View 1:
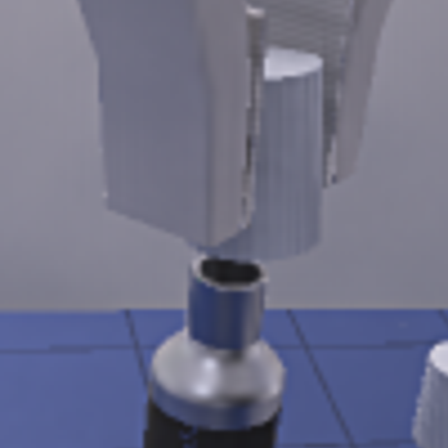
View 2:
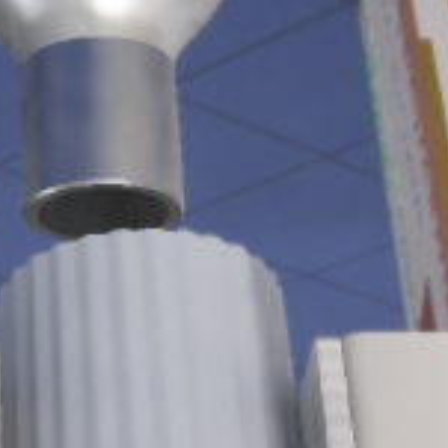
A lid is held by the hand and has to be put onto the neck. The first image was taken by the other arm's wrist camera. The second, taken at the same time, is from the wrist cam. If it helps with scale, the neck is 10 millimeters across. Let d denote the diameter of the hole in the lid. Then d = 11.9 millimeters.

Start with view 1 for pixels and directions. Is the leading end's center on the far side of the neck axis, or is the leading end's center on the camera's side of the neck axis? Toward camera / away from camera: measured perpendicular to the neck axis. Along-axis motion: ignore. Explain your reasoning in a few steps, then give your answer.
View 1: leading end at (253, 237), neck at (230, 270)
View 2: leading end at (138, 305), neck at (103, 214)
Let g be the gap along the axis, d the offset away from view 1's camera, and s the offset to the right in view 1
s ≈ 2.5 mm
In view 1 it looks 4.5 mm out along the axis: 0.89 g + 0.46 d = 4.5
In view 2 it looks 1.9 mm across the axis (right is positive): 0.87 d + 0.5 s = 1.9
Solving: g = 4.7 mm, d = 0.7 mm
Final answer: far side
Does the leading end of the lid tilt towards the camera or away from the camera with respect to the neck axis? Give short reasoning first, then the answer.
Leading end at (253, 237)
10 mm back along its center line: (252, 161)
If it were straight, that would be at (262, 164)
The difference has a component of 3.1 px away from the camera
At about 3.15 px/mm, that's 3.1 / 3.15 = 1.0 mm
Its tail end leans asin(1.0 / 10) = 6° that way, so its leading end points towards the camera
Final answer: towards
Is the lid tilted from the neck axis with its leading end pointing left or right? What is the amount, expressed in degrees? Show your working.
Leading end at (253, 237)
10 mm back along its center line: (252, 161)
If it were straight, that would be at (262, 164)
The difference has a component of 10.5 px left
At about 8.07 px/mm, that's 10.5 / 8.07 = 1.3 mm
Its tail end leans asin(1.3 / 10) = 7° that way, so its leading end points right
Final answer: 7° right
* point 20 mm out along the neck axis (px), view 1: (247, 123)
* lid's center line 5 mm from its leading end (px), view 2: (145, 391)
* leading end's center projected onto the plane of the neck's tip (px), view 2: (134, 224)
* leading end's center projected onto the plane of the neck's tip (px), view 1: (249, 269)
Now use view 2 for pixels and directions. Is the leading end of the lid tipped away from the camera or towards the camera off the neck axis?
away
